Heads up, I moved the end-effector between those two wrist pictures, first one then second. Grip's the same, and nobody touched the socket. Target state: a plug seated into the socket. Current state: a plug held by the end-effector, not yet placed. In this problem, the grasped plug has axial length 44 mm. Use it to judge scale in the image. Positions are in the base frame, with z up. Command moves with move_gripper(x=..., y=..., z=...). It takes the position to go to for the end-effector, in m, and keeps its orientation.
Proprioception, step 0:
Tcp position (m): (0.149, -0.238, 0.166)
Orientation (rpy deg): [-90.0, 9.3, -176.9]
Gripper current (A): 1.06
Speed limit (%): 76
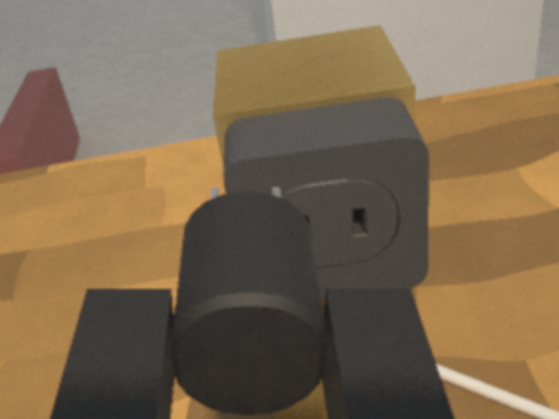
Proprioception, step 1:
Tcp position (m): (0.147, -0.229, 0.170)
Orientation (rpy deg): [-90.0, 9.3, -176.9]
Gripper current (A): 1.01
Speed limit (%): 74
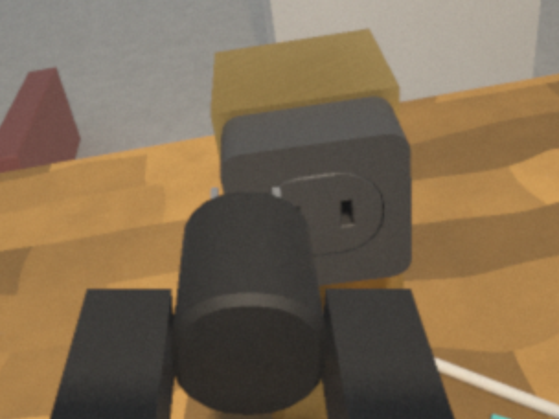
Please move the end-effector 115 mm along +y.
move_gripper(x=0.147, y=-0.114, z=0.170)

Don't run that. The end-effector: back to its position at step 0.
move_gripper(x=0.149, y=-0.238, z=0.166)
